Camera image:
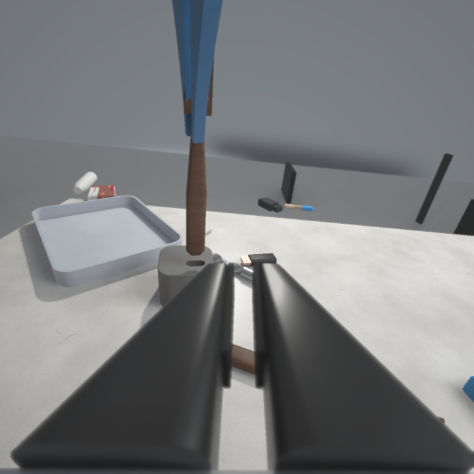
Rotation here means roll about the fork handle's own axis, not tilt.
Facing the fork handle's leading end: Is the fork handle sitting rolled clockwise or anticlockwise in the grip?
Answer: anticlockwise
